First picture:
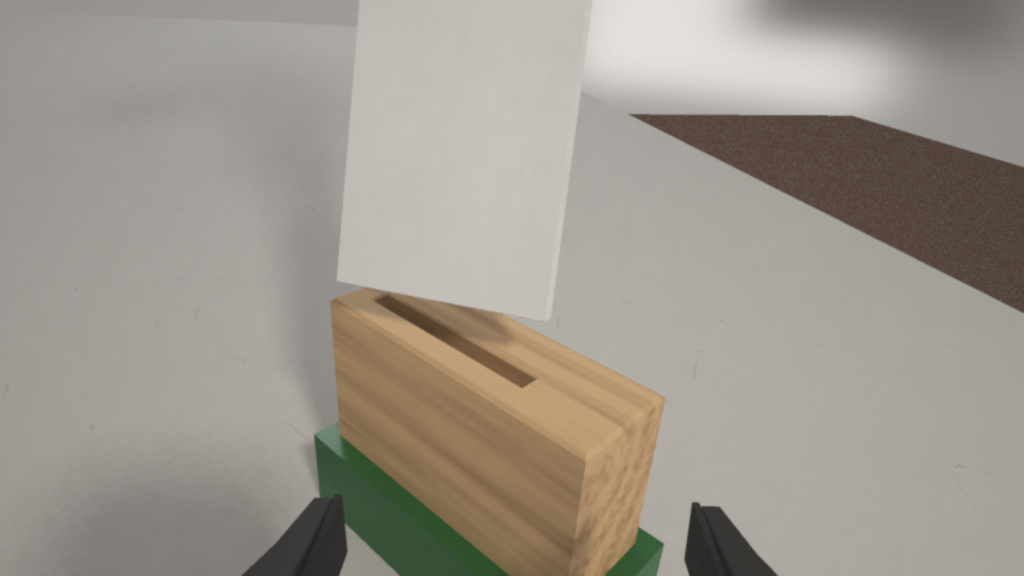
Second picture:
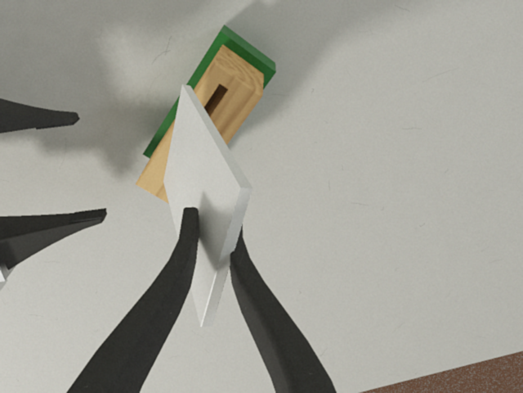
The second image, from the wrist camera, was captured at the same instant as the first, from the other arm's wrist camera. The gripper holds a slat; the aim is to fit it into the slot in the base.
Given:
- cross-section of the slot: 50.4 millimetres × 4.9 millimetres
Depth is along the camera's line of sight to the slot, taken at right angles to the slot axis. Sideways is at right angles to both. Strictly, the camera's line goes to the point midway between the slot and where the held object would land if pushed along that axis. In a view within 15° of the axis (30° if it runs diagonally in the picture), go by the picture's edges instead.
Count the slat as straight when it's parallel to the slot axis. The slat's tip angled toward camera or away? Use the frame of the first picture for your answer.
toward

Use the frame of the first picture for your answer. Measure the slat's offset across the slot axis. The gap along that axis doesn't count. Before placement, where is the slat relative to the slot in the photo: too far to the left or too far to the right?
It's too far to the left.

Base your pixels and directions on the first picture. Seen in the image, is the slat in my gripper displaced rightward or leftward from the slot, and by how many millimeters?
Leftward, 2 mm

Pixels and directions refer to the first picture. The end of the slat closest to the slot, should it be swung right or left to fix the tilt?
It should be swung right.

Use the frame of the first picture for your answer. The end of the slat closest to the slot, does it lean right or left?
It leans left.

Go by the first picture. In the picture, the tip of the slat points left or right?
left

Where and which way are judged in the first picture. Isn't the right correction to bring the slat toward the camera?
No
